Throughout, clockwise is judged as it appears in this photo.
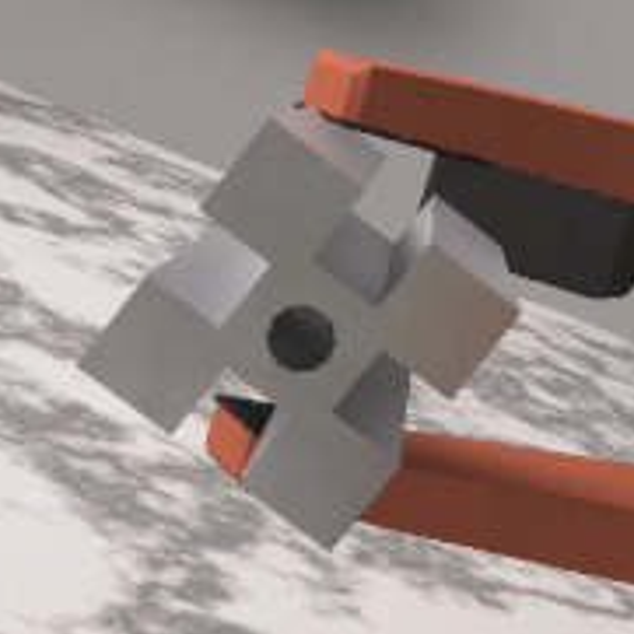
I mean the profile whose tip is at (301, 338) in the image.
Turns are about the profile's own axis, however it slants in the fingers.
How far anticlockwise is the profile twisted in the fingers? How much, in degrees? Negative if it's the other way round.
-22
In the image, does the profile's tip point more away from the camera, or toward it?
Toward
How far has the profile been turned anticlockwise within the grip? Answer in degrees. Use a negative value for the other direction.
-22
